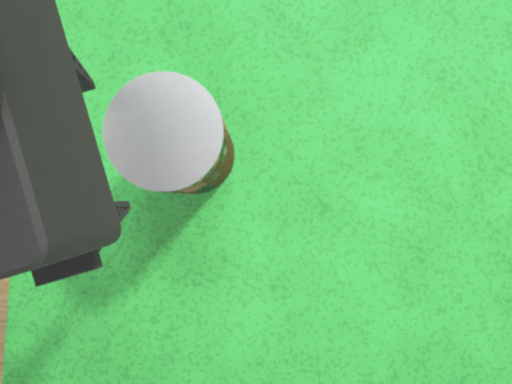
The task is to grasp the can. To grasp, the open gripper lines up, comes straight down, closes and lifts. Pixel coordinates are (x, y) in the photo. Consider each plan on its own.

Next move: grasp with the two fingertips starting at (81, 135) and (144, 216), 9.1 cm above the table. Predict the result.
The fingers miss it, and close on air.

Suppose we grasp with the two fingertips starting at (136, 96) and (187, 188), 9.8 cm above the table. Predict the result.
A finger hits the can on the way in.
